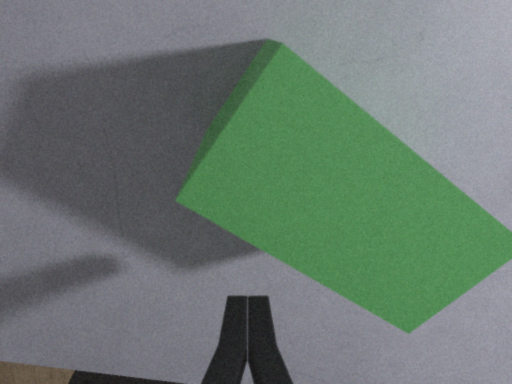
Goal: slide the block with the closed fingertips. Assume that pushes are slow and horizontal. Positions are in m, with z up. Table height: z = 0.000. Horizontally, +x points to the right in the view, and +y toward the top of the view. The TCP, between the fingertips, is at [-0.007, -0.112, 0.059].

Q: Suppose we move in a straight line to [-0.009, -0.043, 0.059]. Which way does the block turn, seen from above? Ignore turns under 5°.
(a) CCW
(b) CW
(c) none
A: b
